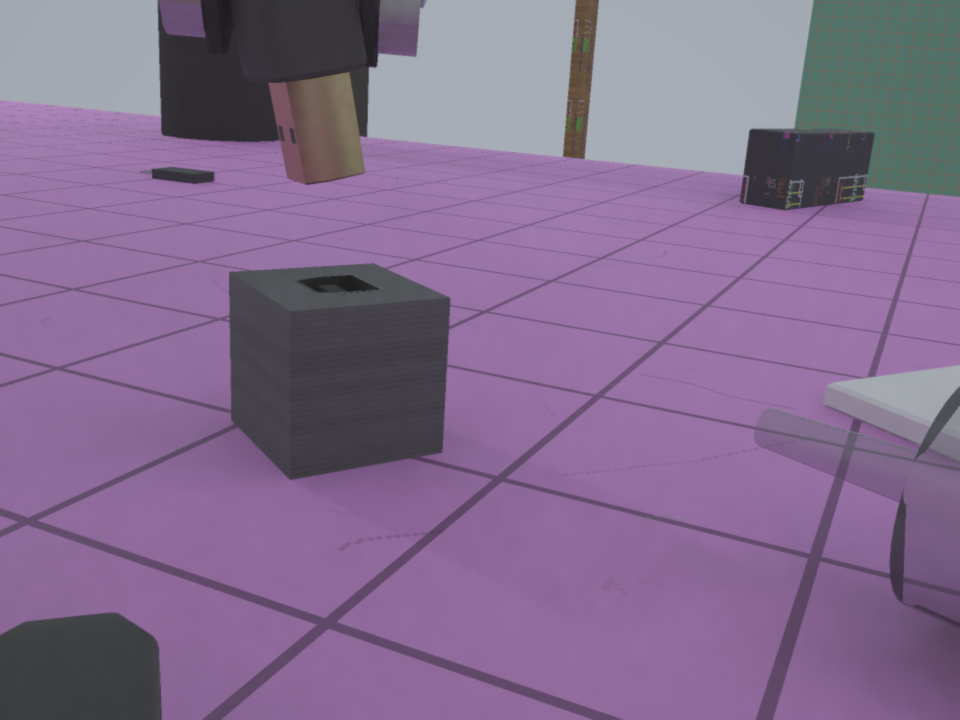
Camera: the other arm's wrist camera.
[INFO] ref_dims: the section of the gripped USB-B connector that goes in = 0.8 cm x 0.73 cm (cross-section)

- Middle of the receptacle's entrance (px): (336, 284)
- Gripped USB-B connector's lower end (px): (324, 176)
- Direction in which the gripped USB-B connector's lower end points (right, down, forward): [0.12, 0.92, 0.38]
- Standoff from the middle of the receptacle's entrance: 12.8 mm
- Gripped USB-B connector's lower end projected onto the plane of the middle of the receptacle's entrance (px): (323, 280)
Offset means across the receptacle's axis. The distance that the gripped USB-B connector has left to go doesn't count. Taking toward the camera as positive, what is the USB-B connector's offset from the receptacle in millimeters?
-2.3 mm
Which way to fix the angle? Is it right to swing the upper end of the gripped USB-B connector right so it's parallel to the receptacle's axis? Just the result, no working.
Yes
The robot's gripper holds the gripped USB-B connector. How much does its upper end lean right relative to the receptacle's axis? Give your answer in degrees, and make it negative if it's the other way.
-11
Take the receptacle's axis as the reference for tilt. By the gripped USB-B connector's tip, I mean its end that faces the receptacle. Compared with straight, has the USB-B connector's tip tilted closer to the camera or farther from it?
Farther from the camera.
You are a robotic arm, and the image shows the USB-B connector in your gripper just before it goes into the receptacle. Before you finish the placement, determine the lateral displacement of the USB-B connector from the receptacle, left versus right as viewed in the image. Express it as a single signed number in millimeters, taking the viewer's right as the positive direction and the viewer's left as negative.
-1.7 mm
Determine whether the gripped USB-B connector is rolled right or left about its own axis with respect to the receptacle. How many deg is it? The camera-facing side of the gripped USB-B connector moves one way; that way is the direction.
0°
